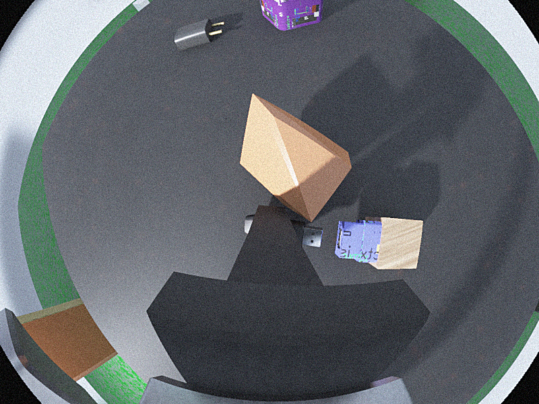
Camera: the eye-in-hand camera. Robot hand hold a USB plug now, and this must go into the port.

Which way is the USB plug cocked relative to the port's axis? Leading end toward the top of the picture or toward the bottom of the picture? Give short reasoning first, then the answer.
Leading end at [321, 237]
50 mm back along its center line: [249, 224]
If it were straight, that would be at [245, 228]
The difference has a component of 4.6 px toward the top of the picture
At about 1.46 px/mm, that's 4.6 / 1.46 = 3.2 mm
Its tail end leans asin(3.2 / 50) = 4° that way, so its leading end points toward the bottom of the picture
Answer: down
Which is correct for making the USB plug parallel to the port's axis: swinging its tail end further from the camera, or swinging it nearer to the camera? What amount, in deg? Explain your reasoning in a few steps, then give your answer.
If it were straight, the USB plug would be seen about 81° from end-on
It's seen about 91° from end-on
Its tail end leans 91 - 81 = 10° further from the camera, so its leading end points nearer to the camera
Answer: 10 deg nearer
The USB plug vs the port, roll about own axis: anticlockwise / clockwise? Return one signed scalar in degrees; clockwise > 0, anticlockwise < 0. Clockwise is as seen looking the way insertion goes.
19
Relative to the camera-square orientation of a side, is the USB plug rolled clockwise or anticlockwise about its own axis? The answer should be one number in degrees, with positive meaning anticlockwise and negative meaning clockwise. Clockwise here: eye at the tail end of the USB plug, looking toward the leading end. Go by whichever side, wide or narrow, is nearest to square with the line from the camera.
-25
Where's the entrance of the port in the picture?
[339, 238]
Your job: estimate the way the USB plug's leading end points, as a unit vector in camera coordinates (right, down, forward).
[0.94, 0.13, -0.30]
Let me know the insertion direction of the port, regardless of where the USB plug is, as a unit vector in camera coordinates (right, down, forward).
[0.99, 0.10, -0.12]
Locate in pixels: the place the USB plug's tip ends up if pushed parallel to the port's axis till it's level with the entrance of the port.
[339, 239]
